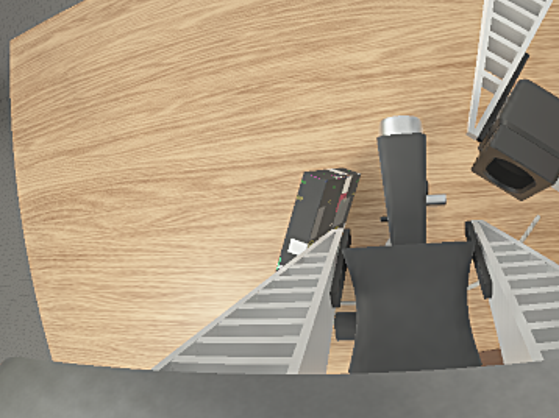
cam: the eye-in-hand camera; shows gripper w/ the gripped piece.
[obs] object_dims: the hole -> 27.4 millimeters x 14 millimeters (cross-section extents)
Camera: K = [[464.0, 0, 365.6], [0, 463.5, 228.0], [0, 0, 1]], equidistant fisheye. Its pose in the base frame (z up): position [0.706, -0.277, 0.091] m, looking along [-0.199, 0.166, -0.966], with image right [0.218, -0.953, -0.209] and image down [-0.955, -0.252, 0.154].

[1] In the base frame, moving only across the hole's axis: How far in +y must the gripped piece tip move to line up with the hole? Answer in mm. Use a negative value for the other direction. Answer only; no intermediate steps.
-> -34.1

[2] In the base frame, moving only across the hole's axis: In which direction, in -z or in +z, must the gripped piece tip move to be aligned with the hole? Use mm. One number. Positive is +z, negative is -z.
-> -4.2

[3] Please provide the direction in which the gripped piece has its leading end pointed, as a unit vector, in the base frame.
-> [0.92, 0.32, -0.24]

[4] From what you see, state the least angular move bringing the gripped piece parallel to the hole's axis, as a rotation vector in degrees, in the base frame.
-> [-9, 2, -33]

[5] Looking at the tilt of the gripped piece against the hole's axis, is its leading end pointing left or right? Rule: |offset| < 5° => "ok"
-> left

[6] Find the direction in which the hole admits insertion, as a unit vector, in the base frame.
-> [0.92, -0.27, -0.28]

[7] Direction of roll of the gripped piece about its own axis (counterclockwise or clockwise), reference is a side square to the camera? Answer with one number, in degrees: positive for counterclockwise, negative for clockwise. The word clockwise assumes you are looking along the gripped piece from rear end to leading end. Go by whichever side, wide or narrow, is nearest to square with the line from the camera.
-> 0

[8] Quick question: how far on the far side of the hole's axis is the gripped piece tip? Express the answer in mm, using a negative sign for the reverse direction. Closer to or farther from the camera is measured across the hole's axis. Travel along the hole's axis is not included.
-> -3.6

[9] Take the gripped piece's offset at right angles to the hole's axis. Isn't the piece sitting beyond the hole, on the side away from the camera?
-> No
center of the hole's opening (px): [507, 176]
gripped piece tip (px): [400, 129]
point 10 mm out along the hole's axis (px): [492, 204]
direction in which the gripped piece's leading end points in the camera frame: [-0.05, -0.99, 0.10]
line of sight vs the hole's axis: 73°
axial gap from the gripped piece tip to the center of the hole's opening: 5.2 mm
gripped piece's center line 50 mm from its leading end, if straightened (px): [315, 270]
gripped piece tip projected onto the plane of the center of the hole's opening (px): [409, 115]
